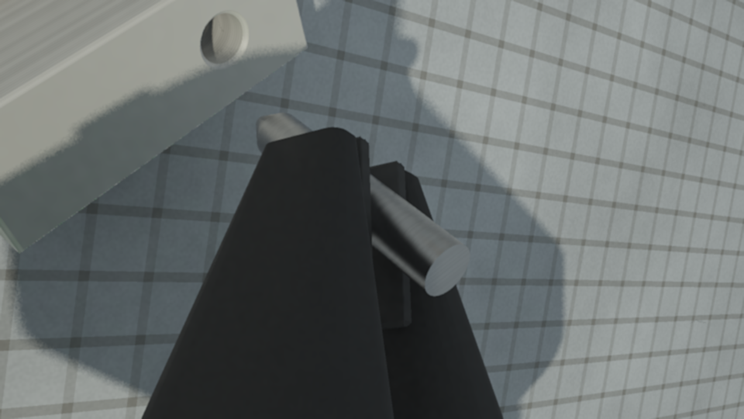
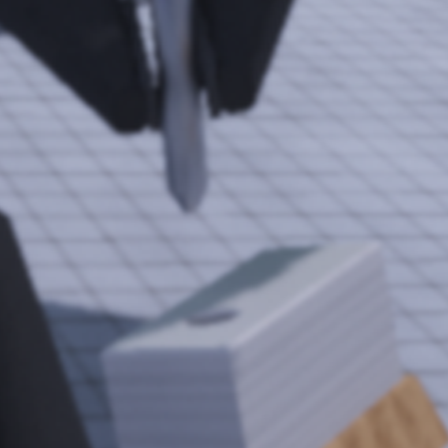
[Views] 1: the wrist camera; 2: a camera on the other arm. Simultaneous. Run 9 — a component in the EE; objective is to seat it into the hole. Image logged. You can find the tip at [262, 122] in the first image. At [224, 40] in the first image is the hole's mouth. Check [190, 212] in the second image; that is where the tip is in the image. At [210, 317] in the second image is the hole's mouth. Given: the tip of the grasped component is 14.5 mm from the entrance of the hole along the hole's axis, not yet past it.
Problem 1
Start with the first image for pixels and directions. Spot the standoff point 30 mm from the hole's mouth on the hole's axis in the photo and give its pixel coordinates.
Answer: [373, 114]
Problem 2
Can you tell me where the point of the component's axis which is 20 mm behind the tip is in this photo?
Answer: [350, 193]
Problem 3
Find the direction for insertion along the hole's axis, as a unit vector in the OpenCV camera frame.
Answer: [-0.72, -0.43, 0.55]
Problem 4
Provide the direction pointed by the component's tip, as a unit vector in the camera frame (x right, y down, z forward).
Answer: [-0.62, -0.49, 0.61]
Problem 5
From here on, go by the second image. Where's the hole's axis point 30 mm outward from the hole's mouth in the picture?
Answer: [175, 120]
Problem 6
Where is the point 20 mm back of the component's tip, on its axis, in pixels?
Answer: [178, 79]
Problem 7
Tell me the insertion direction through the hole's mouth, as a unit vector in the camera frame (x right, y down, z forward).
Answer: [0.21, 0.95, 0.21]
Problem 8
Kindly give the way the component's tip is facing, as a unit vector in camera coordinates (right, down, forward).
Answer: [0.11, 0.99, 0.12]
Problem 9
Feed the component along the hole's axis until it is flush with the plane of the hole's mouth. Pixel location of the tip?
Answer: [207, 305]
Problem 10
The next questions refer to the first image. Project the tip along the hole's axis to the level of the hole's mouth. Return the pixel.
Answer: [198, 86]
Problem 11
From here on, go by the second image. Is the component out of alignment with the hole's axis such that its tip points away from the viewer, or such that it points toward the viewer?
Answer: Toward
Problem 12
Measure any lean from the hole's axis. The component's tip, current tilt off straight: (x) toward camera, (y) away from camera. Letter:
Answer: x
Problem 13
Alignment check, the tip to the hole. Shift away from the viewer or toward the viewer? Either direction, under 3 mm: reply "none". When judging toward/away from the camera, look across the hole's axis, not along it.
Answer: Toward
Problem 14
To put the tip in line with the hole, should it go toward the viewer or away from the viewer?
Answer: Toward
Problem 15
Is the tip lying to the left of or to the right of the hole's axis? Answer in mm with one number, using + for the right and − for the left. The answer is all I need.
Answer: 0
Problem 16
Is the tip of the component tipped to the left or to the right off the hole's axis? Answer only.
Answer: Left
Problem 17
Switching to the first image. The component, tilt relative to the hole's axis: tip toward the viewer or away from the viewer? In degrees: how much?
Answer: 6° away
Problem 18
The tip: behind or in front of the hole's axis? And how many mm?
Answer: 1 mm in front
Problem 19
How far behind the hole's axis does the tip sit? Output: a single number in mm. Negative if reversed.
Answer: -1
